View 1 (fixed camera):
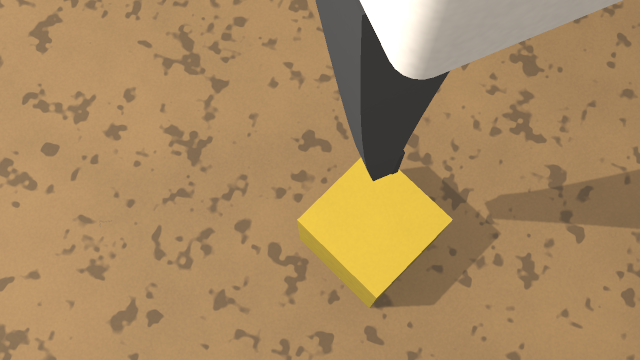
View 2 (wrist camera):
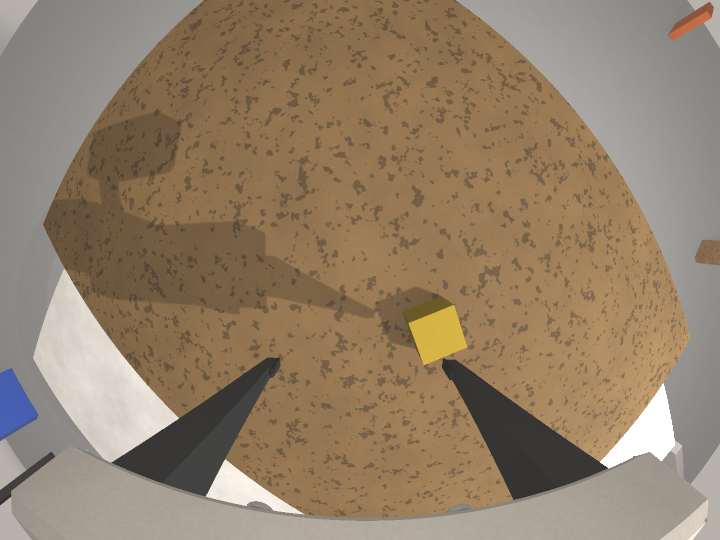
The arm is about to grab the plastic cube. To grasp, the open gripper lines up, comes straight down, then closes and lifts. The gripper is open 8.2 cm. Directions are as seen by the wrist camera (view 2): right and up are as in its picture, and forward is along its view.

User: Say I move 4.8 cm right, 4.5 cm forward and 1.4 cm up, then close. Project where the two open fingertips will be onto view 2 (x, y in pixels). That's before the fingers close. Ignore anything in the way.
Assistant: [371, 321] and [492, 319]

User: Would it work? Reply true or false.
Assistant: true
